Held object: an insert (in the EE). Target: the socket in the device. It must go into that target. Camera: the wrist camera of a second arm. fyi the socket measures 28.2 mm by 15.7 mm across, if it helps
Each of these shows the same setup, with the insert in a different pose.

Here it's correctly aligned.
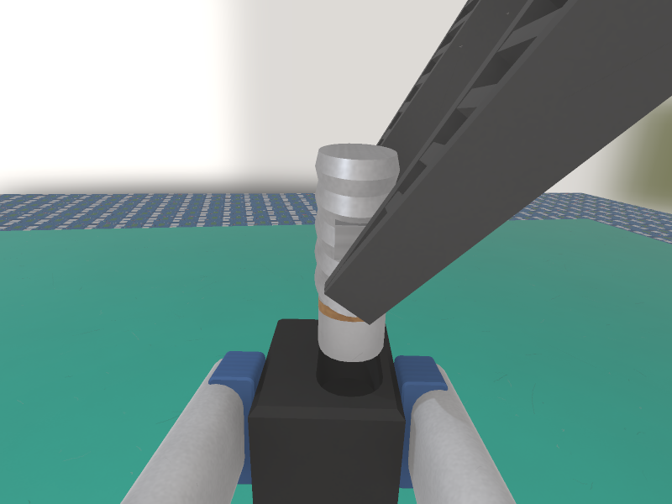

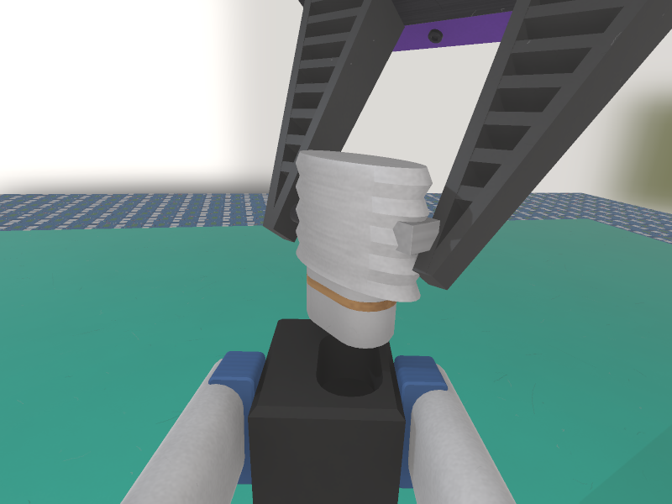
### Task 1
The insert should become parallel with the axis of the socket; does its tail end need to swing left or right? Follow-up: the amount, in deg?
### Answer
0 degrees
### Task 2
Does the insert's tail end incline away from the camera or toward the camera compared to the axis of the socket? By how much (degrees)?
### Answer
0 degrees
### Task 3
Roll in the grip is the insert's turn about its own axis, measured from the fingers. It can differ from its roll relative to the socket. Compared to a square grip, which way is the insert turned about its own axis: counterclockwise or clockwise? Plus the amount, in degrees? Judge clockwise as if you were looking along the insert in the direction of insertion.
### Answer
clockwise, 11 degrees
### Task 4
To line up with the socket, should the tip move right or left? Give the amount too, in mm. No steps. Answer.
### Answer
right, 1 mm
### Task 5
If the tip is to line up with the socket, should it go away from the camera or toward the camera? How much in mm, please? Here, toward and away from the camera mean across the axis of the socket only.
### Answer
toward, 8 mm
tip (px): (348, 323)

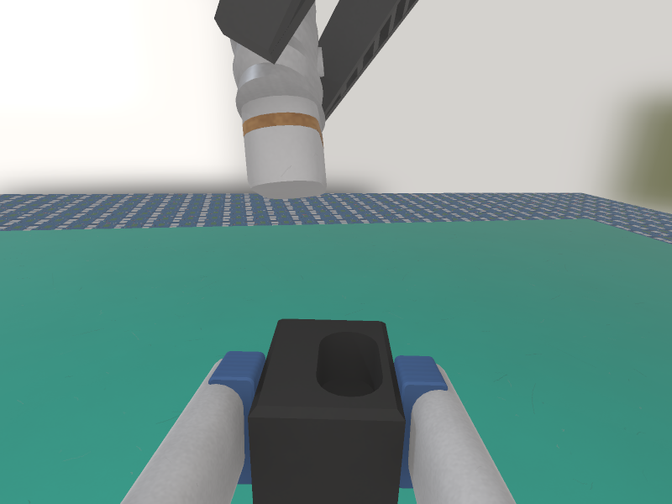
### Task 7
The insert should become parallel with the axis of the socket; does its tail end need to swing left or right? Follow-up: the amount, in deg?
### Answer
right, 6 degrees
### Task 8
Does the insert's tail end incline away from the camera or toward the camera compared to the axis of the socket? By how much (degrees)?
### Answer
away, 18 degrees
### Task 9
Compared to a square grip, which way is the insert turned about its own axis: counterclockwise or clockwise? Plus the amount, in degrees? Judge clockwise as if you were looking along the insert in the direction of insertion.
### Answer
0 degrees
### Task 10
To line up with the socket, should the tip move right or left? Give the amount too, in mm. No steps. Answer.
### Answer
right, 14 mm
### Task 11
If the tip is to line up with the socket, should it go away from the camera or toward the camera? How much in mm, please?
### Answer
toward, 1 mm
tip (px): (291, 191)

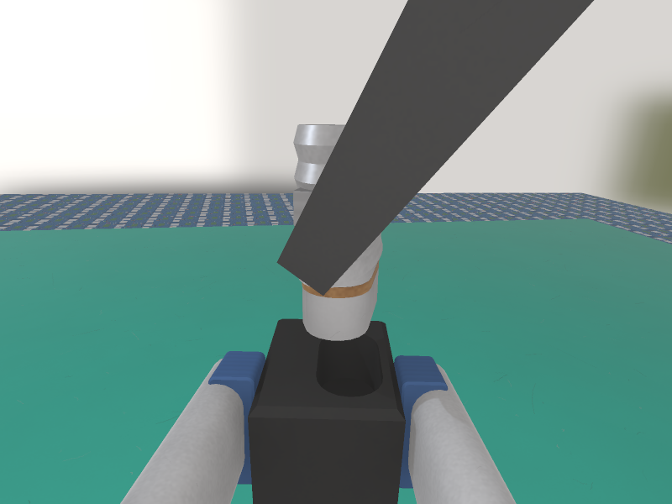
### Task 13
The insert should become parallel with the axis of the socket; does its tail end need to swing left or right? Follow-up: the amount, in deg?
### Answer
right, 1 degree
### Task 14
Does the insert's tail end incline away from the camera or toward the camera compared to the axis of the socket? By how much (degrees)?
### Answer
away, 1 degree
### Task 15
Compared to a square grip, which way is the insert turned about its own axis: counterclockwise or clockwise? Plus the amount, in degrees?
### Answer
0 degrees
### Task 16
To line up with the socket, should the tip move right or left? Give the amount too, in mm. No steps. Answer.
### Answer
right, 2 mm
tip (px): (342, 313)

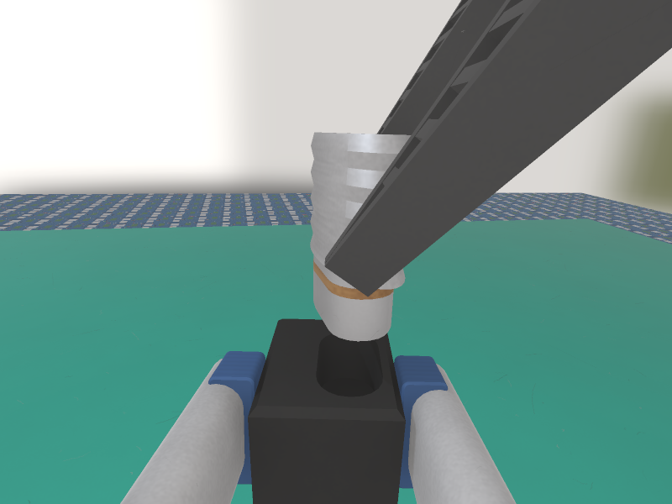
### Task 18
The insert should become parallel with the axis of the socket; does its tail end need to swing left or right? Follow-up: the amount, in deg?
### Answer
0 degrees
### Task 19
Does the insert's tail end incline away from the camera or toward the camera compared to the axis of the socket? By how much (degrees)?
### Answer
away, 2 degrees
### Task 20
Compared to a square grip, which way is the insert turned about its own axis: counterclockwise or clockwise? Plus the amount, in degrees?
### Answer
counterclockwise, 17 degrees
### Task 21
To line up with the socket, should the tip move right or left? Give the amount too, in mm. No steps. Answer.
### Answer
0 mm
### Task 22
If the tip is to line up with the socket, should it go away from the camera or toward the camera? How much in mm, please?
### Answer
toward, 2 mm
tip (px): (349, 315)

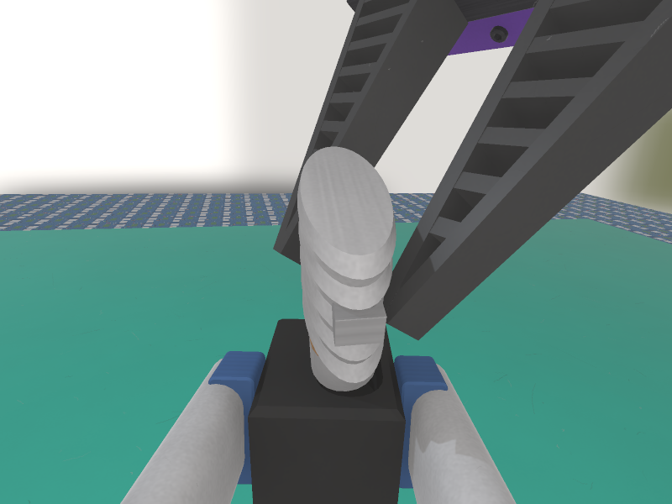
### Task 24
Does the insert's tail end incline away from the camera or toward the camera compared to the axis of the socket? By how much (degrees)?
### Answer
toward, 18 degrees
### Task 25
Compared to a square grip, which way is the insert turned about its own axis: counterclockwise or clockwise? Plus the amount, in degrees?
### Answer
clockwise, 27 degrees
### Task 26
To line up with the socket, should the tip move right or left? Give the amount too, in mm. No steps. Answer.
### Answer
right, 2 mm
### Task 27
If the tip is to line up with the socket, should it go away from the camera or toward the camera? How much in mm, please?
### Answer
0 mm
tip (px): (340, 345)
